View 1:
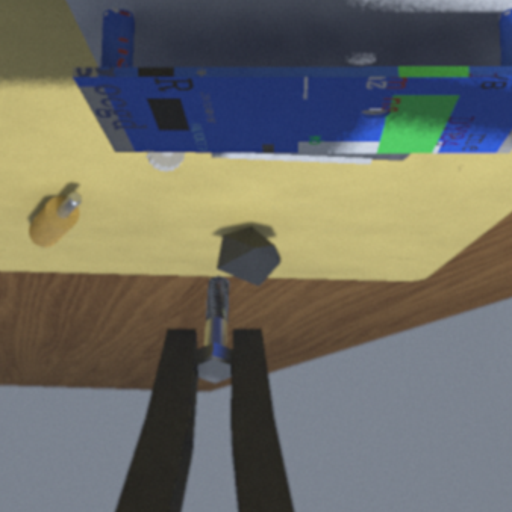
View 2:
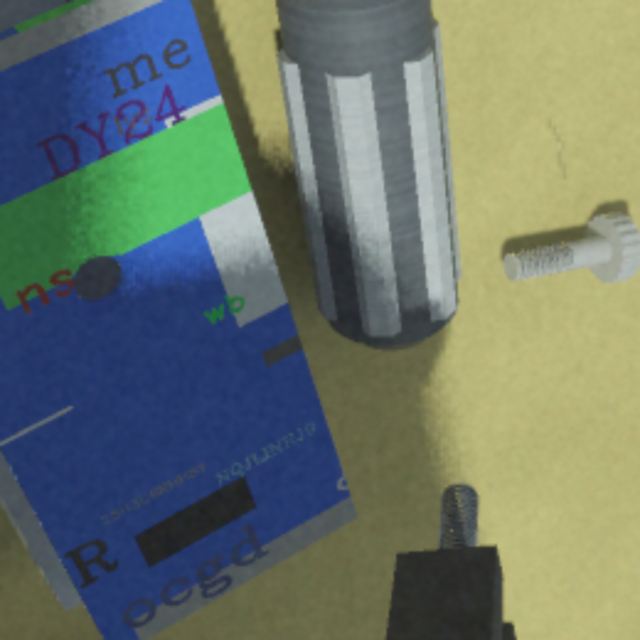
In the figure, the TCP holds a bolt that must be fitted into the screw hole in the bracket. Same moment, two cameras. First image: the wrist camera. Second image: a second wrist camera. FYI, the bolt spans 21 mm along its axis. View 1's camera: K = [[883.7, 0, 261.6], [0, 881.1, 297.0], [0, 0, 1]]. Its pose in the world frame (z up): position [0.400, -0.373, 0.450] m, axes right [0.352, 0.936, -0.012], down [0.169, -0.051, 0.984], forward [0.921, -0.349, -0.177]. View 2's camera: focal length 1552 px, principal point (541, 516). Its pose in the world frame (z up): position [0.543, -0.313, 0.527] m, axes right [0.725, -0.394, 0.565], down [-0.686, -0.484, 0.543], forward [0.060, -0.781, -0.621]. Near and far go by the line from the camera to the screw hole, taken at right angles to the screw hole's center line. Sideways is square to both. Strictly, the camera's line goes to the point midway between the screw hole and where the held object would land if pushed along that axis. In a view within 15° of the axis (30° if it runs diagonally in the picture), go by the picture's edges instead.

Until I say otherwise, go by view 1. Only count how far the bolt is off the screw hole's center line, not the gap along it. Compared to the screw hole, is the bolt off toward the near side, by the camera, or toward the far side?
Toward the far side, 22 mm.
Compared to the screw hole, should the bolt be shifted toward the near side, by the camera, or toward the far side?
Toward the near side, 22 mm.
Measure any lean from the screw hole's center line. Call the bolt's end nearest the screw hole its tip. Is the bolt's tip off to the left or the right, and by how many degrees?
The left, 2°
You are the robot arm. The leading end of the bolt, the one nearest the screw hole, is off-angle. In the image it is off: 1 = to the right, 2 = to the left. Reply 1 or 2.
2
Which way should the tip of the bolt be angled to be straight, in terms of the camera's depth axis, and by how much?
Toward the camera, 35°
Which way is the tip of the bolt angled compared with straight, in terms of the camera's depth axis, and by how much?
Away from the camera, 35°
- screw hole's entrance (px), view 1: (374, 117)
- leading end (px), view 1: (218, 282)
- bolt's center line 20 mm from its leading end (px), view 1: (214, 364)
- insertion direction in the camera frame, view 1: [0.01, -0.98, 0.18]
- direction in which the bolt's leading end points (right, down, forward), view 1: [0.00, -0.71, 0.71]
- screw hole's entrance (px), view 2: (102, 283)
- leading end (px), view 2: (460, 495)
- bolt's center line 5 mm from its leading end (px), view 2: (458, 529)
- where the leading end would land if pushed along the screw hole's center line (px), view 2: (350, 384)
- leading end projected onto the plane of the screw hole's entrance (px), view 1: (221, 160)
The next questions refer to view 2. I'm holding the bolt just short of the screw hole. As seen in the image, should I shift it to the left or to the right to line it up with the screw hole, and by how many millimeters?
To the left, 12 mm
